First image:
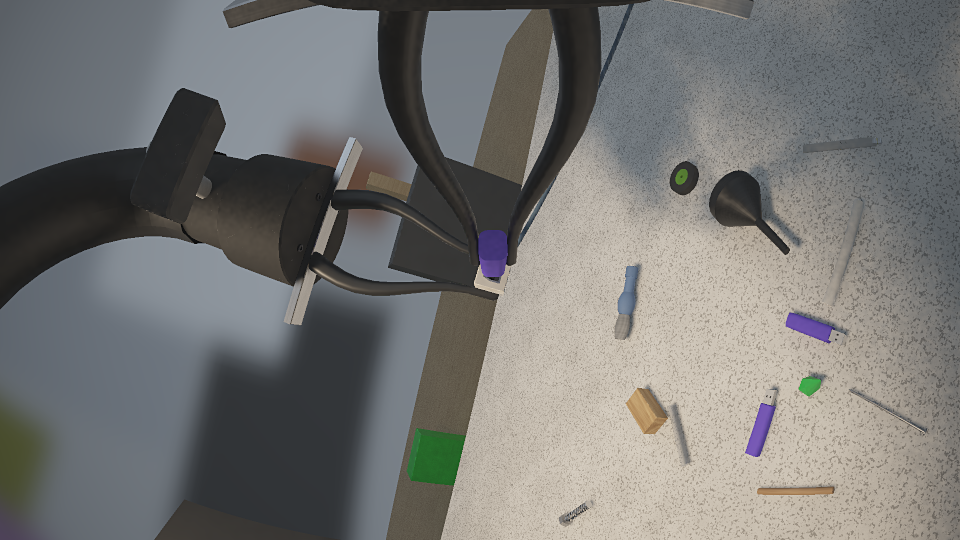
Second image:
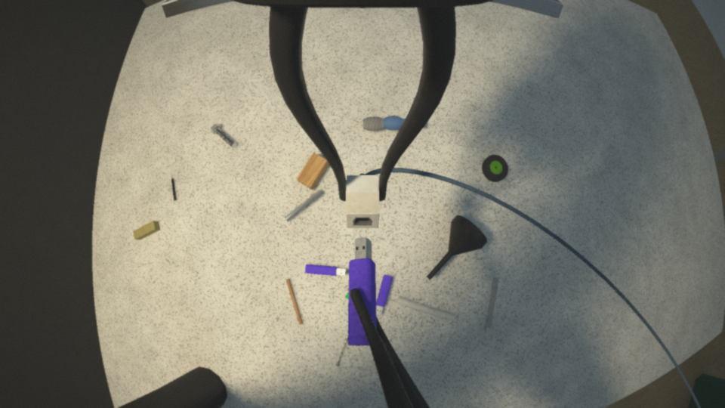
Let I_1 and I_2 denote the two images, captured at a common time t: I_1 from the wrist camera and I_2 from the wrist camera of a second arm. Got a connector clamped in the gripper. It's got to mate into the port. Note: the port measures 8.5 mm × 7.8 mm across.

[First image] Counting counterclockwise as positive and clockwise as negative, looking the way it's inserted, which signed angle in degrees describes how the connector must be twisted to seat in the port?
-16°
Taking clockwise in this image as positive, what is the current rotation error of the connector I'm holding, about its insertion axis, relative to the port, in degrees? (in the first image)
-16°
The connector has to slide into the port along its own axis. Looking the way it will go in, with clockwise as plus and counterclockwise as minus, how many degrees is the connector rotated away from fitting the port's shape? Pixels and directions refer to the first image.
-16°
